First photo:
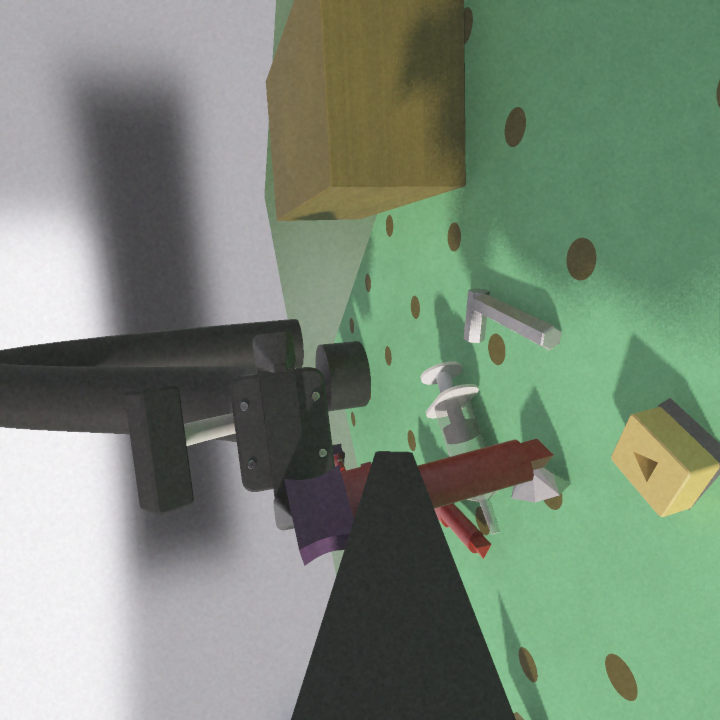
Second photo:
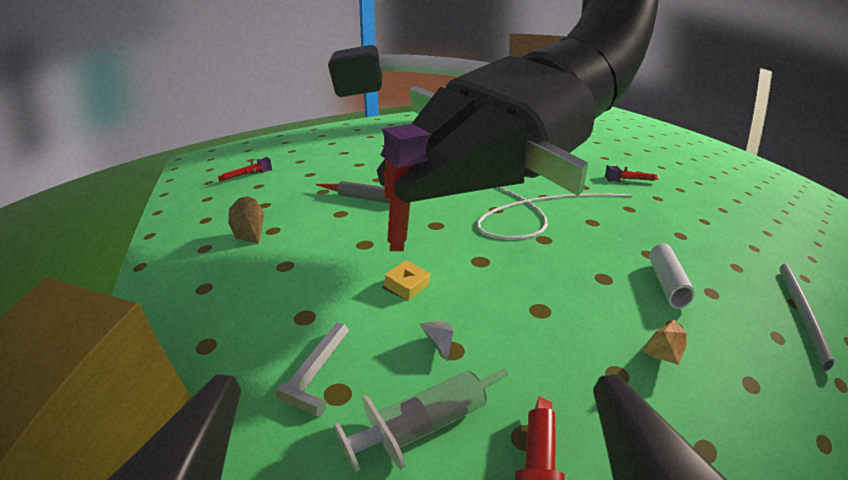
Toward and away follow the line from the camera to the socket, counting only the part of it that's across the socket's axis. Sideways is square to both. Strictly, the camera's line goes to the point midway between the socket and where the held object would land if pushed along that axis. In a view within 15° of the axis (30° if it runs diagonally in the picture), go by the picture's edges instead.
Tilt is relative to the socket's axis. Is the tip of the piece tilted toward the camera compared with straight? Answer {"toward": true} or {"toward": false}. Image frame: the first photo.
{"toward": true}

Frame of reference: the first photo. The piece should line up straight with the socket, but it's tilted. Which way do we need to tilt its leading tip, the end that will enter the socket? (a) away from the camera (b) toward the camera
a

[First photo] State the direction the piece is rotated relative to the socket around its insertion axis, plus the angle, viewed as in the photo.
clockwise, 14.5°

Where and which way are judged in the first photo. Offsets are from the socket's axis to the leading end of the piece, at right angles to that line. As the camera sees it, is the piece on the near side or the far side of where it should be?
the far side

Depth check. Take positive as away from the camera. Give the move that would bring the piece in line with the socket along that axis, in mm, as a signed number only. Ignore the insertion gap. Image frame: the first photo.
-4.1

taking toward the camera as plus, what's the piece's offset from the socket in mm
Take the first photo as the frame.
-4.1 mm

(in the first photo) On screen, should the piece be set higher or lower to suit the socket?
lower

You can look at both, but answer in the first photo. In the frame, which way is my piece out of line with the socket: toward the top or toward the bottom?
top

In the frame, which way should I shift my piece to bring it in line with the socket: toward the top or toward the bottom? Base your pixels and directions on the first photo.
bottom
